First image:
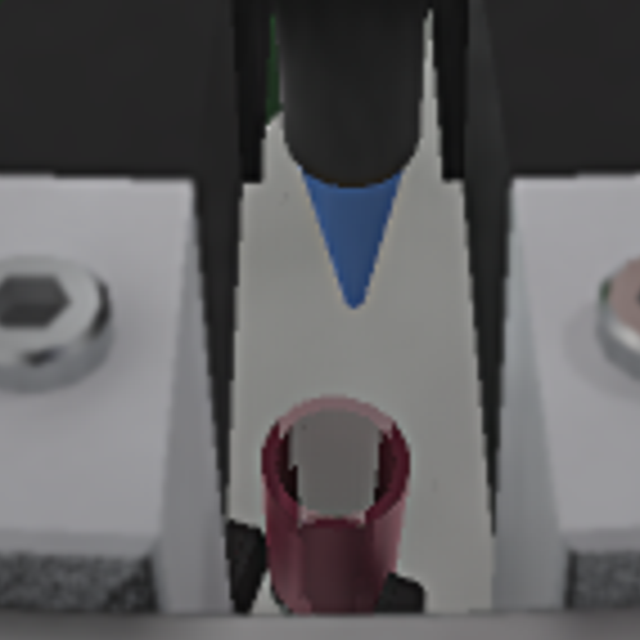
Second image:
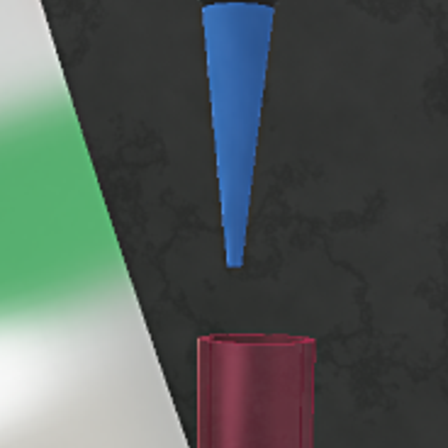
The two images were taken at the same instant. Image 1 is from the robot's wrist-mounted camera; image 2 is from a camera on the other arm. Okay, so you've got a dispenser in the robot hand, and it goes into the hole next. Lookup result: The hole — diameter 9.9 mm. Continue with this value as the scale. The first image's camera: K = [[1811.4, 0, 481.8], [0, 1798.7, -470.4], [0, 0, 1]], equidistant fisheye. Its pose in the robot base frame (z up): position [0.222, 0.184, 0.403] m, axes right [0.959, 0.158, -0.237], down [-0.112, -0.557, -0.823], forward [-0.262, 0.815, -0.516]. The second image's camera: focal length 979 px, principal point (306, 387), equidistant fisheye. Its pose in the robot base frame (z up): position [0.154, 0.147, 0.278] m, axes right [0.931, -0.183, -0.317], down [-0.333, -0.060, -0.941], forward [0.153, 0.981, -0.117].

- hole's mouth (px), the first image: (335, 461)
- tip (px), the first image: (354, 299)
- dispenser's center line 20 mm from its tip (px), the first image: (352, 196)
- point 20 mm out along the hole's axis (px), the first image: (339, 370)
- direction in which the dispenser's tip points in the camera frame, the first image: [-0.05, 0.73, 0.68]
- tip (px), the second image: (234, 265)
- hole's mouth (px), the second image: (256, 339)
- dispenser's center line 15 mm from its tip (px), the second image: (235, 136)
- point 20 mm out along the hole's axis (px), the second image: (260, 148)
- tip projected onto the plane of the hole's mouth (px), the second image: (233, 329)
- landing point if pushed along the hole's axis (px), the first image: (352, 335)
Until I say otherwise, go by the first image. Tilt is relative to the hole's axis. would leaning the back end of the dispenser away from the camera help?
yes
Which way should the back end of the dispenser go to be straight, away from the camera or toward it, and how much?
Away from the camera, 3.1 degrees.
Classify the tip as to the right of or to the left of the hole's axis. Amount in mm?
0.9 mm right
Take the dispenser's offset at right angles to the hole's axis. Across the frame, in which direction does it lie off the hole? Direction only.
right
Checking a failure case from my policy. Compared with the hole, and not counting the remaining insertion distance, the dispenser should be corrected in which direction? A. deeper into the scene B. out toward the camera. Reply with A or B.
B
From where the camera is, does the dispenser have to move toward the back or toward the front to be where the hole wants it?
front
